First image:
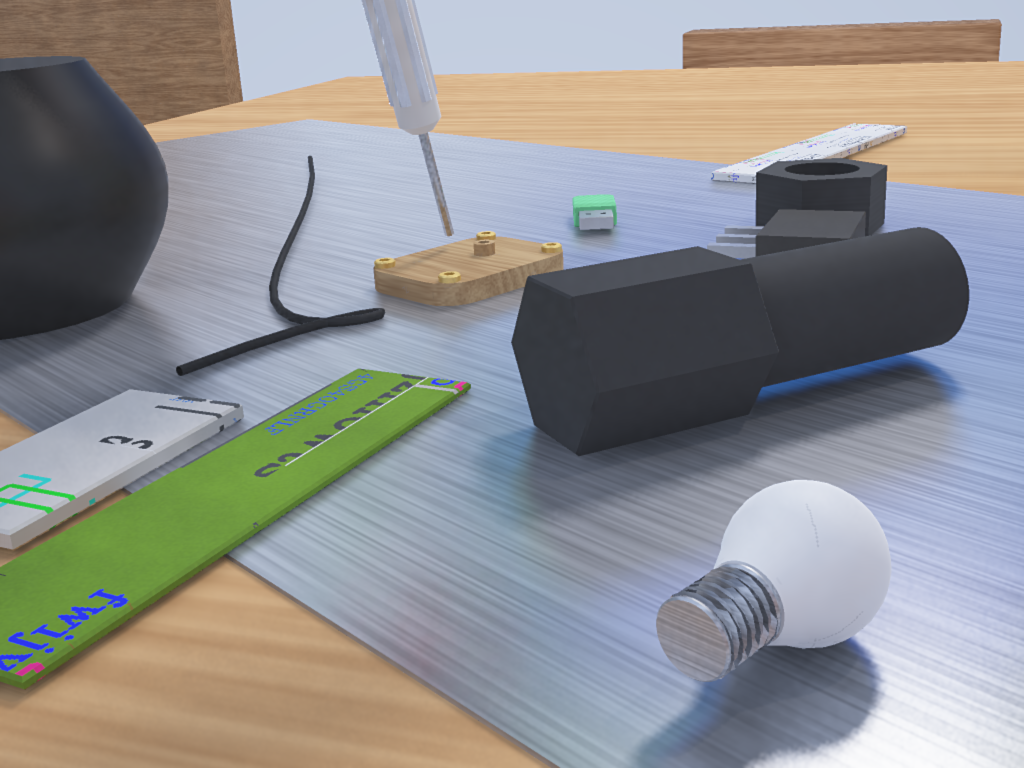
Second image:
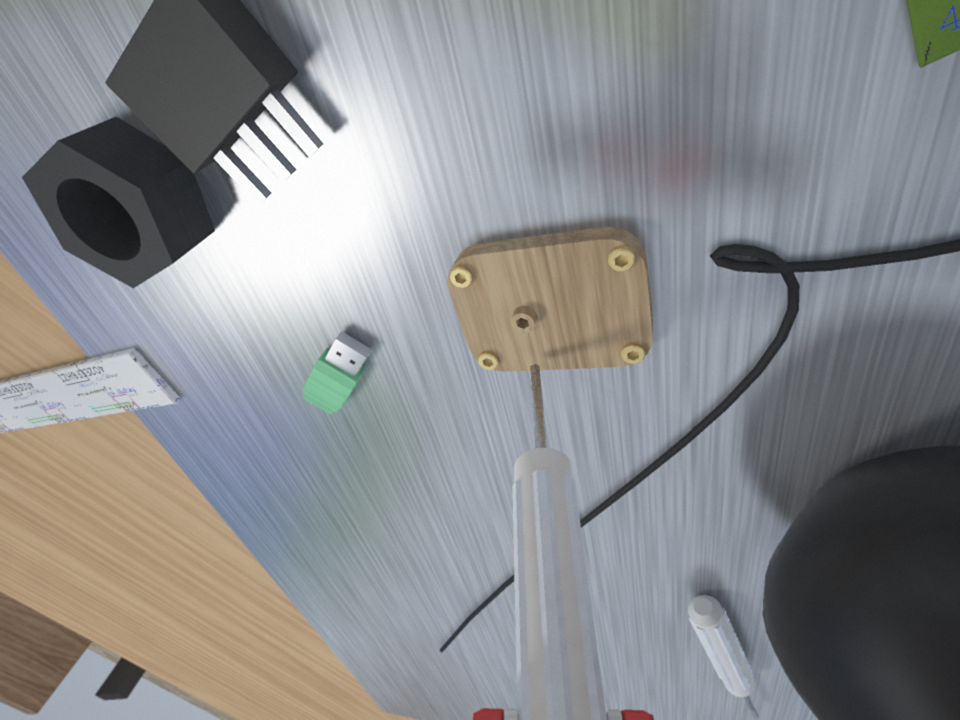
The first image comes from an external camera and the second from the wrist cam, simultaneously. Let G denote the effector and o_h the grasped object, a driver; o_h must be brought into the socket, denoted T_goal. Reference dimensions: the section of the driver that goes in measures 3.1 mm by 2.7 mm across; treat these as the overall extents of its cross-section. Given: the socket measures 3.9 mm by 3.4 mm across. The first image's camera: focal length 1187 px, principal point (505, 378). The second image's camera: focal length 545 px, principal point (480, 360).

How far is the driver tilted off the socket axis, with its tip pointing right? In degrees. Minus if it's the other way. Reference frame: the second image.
-12

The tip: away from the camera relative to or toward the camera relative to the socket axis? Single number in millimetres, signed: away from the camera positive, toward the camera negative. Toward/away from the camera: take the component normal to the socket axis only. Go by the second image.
14

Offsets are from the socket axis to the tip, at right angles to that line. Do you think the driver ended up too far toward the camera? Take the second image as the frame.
No

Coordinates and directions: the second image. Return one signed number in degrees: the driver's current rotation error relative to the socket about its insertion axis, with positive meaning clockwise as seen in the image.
12

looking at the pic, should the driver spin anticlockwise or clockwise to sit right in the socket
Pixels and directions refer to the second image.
anticlockwise

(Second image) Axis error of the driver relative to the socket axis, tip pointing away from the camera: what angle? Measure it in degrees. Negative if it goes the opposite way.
5
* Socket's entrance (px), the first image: (483, 242)
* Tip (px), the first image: (449, 234)
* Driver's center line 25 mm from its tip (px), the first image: (430, 161)
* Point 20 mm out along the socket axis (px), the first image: (480, 178)
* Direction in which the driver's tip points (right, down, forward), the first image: [0.22, 0.86, 0.47]
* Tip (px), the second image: (534, 367)
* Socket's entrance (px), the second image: (522, 323)
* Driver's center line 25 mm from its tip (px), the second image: (539, 428)
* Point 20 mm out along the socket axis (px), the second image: (507, 370)
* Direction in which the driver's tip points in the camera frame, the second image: [0.03, -0.61, 0.79]
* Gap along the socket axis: 0 mm
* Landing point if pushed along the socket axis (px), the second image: (535, 366)
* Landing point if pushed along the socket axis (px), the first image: (449, 236)
